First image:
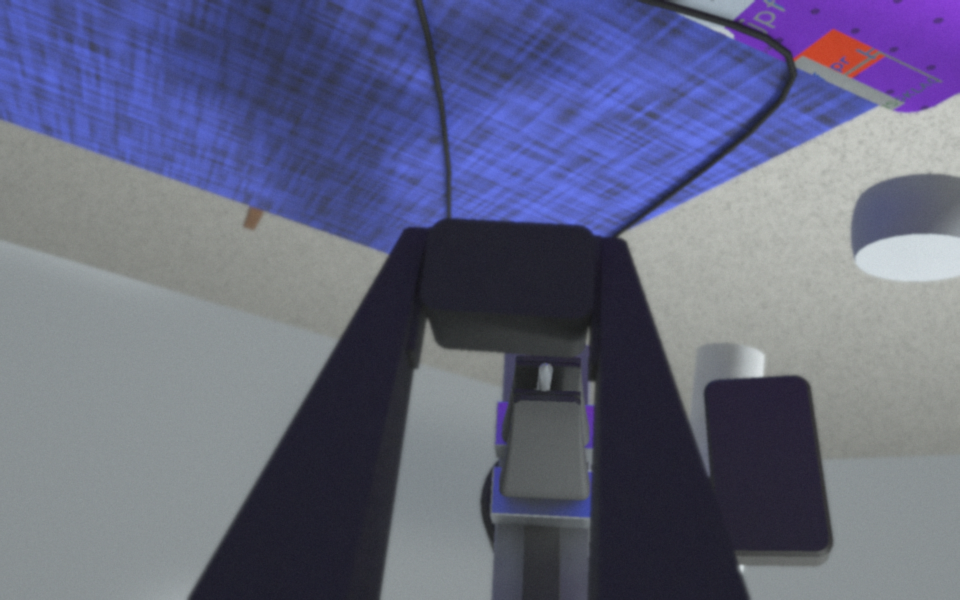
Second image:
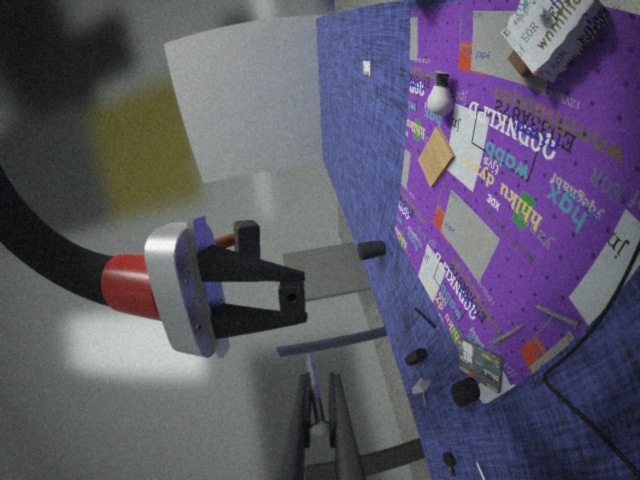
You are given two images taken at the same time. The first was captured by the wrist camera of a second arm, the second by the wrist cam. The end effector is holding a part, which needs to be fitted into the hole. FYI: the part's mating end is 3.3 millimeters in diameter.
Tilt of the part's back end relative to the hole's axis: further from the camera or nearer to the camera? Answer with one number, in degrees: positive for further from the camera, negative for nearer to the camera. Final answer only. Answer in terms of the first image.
5.9

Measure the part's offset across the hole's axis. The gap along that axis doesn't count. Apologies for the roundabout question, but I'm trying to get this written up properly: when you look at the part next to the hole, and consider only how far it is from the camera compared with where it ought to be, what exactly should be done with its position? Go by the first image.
Move it closer to the camera

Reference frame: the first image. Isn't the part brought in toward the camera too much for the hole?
No

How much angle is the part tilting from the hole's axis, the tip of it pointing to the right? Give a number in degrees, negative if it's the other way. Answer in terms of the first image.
1.1

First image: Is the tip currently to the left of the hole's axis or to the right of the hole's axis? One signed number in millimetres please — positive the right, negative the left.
1.1

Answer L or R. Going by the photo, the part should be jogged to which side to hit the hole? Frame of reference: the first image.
L
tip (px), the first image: (546, 364)
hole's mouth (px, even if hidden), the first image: (543, 310)
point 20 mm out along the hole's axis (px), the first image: (541, 354)
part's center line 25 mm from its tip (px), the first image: (543, 388)
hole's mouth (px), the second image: (292, 297)
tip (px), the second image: (308, 352)
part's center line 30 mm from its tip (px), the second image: (317, 407)
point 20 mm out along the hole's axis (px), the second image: (289, 314)
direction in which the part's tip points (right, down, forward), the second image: [-0.14, -0.28, 0.95]
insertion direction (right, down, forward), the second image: [-0.03, -0.27, 0.96]
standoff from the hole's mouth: 53.1 mm
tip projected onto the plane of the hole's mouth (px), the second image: (308, 295)
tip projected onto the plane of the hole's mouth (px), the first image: (551, 255)

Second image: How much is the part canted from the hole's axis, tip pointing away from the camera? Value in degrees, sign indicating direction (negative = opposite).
-0.5
